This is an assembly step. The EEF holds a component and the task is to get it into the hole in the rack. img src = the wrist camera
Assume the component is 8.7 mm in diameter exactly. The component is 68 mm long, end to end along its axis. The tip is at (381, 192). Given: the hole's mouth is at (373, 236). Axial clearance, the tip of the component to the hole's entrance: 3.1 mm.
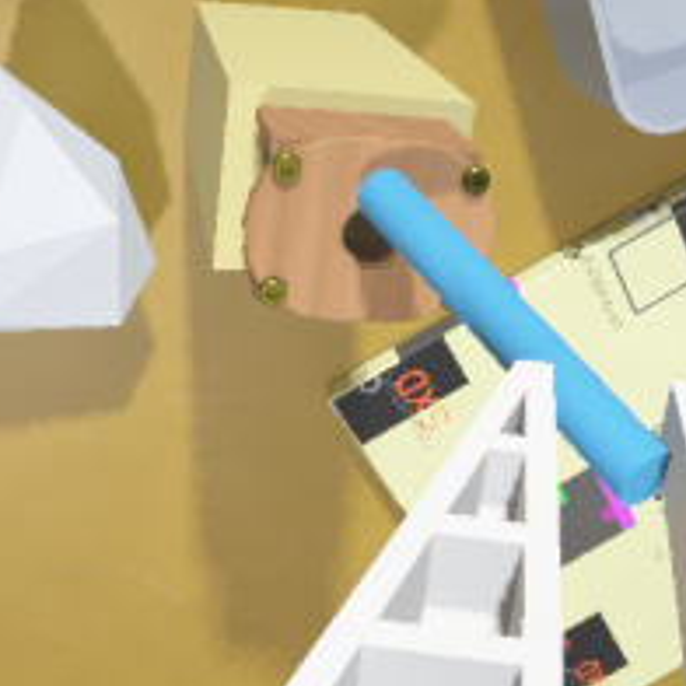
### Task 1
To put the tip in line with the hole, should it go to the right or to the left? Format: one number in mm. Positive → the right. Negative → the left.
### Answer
-0.8
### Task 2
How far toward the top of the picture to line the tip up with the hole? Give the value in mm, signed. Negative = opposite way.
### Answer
-8.7
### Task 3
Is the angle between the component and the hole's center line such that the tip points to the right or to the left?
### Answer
Left
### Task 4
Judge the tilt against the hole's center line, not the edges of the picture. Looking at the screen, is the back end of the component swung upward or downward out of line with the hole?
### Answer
downward
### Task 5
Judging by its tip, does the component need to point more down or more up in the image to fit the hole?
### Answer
down
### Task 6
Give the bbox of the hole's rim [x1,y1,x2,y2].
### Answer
[343, 208, 402, 264]
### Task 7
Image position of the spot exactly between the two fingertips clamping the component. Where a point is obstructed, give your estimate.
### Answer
(605, 407)
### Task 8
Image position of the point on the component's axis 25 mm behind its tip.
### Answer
(464, 280)
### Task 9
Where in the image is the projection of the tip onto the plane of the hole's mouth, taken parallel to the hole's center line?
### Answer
(377, 186)
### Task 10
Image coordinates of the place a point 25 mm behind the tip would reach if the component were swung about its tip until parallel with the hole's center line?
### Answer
(420, 249)
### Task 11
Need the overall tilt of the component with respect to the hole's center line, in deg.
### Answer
21.9 degrees
